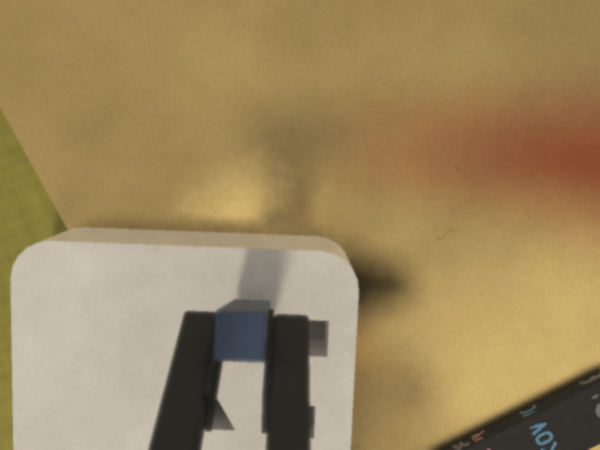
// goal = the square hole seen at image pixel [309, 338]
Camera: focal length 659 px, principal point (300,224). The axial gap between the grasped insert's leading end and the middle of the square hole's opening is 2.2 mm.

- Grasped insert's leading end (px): (251,317)
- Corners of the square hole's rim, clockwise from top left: (291,319), (329,320), (327,357), (290,355)
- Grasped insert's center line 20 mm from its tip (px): (247,324)
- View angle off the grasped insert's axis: 5 degrees
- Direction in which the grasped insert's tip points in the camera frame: [-0.03, 0.07, 1.00]
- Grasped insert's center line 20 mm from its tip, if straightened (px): (246,342)
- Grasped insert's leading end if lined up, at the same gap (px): (309,340)
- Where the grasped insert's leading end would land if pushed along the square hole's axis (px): (252,315)
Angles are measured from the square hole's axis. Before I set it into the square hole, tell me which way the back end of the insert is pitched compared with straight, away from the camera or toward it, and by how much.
Toward the camera by 11°
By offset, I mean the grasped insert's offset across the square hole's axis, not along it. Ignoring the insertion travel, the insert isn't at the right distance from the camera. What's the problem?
It's too close to the camera.
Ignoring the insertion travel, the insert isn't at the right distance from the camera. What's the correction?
Move it farther from the camera.
